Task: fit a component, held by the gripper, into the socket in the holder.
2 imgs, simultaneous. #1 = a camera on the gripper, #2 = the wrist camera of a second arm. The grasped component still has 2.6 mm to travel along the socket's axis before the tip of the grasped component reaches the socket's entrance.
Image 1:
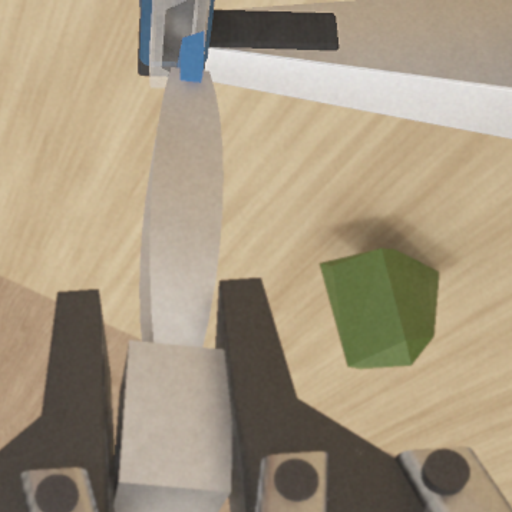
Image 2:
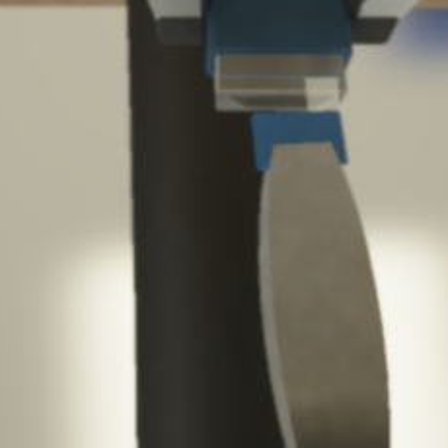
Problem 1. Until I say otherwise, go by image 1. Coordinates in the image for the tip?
(187, 62)

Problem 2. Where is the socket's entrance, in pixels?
(179, 40)

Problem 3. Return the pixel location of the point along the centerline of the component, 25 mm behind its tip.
(181, 199)

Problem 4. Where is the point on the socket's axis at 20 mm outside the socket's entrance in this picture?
(183, 140)

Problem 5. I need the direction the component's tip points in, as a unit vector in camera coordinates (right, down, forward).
[0.07, -0.89, 0.45]

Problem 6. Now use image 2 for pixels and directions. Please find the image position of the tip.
(294, 114)

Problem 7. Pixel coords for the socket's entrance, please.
(280, 102)

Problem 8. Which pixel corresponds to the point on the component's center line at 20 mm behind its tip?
(311, 250)

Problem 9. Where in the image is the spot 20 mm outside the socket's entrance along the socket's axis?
(287, 232)

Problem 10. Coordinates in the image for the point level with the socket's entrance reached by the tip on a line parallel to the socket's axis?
(293, 98)

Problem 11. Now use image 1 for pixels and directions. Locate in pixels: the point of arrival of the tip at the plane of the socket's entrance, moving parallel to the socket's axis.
(186, 49)

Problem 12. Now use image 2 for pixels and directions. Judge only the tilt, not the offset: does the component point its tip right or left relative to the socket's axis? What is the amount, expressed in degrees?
3.6° left

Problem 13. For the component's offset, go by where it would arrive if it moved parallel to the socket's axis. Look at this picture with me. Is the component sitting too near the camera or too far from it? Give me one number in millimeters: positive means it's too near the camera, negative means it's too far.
+1.1 mm

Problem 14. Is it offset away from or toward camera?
Toward

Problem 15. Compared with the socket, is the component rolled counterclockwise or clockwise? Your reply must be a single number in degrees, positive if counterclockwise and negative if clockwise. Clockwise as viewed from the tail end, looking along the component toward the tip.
-3.9

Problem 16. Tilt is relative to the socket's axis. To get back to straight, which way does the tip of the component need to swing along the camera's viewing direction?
Away from the camera

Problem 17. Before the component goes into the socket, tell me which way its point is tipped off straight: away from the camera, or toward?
Toward

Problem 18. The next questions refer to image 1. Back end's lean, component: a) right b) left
b
